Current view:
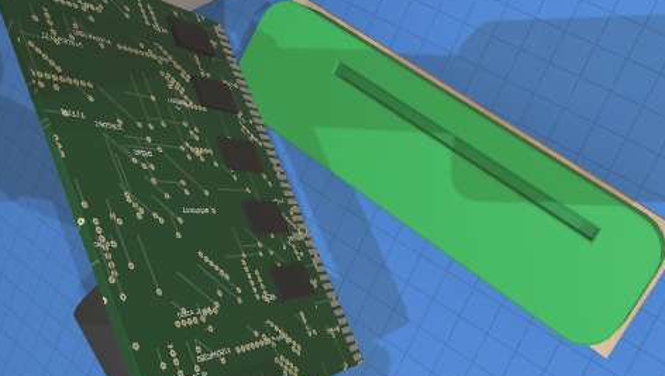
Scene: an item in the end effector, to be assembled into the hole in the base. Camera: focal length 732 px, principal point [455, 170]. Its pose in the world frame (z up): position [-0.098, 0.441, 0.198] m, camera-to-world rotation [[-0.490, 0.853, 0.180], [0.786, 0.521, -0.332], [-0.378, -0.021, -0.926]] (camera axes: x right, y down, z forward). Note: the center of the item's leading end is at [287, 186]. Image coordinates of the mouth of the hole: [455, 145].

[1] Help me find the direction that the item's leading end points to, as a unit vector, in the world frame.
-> [0.06, -0.04, -1.00]

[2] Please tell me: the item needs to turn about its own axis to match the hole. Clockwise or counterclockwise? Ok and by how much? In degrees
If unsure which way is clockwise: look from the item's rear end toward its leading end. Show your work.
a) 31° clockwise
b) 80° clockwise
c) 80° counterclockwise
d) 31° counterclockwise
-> Across its leading end, its midline runs from [222, 33] to [358, 354]
Matched to the hole, that would run from [164, 97] to [428, 288]
So it's rolled about 31° clockwise
Answer: d

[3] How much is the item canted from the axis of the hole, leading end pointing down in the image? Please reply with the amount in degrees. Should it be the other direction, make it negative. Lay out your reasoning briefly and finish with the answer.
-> Leading end at [287, 186]
50 mm back along its center line: [117, 175]
If it were straight, that would be at [100, 185]
The difference has a component of 11.9 px up in the image
At about 6.36 px/mm, that's 11.9 / 6.36 = 1.9 mm
Its rear end leans asin(1.9 / 50) = 2° that way, so its leading end points down in the image
Answer: 2

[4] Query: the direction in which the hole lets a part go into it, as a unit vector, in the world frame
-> [0.00, 0.00, -1.00]

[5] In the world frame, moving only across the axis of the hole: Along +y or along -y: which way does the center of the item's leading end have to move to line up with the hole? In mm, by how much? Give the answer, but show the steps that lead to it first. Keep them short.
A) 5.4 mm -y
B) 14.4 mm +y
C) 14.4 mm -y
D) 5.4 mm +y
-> Move down in the image ≈ -12.2 mm, along [0.88, 0.47, 0.00]
Move farther from the camera ≈ -22.9 mm, along [0.47, -0.88, 0.00]
y: -12.2 × 0.47 + -22.9 × -0.88 = 14.4 mm
Answer: B

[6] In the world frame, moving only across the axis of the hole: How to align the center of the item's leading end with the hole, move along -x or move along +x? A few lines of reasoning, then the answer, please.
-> Move down in the image ≈ -12.2 mm, along [0.88, 0.47, 0.00]
Move farther from the camera ≈ -22.9 mm, along [0.47, -0.88, 0.00]
x: -12.2 × 0.88 + -22.9 × 0.47 = -21.5 mm
Answer: -x

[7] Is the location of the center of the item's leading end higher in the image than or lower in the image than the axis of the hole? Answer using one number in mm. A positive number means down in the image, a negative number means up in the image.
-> 12.2

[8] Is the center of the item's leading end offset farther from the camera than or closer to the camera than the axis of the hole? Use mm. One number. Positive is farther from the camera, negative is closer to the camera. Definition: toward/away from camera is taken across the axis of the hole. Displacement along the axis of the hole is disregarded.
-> 22.9

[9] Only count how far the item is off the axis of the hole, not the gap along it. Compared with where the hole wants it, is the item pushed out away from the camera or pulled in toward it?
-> Pushed out

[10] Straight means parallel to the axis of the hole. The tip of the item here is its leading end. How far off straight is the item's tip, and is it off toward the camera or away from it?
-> 4°, away from the camera

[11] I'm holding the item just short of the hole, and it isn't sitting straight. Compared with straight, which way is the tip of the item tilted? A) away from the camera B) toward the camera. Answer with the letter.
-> A

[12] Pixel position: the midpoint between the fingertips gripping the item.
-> [164, 174]

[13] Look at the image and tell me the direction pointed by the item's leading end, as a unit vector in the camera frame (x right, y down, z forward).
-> [0.31, 0.05, 0.95]

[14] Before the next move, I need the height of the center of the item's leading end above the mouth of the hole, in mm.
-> 40.8

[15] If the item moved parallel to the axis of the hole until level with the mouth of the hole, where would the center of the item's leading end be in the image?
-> [375, 186]
